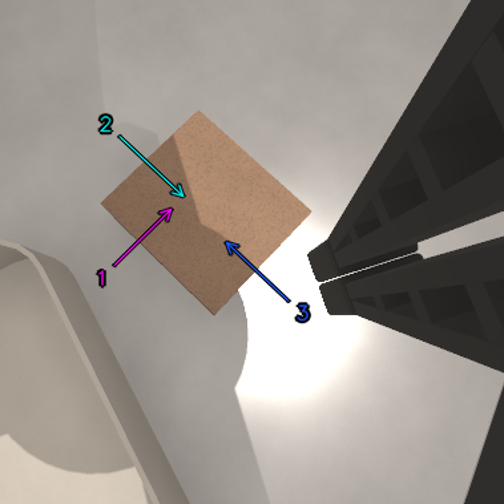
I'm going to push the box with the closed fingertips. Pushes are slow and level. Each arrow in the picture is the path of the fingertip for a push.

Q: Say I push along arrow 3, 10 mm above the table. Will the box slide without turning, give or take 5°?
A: Yes.
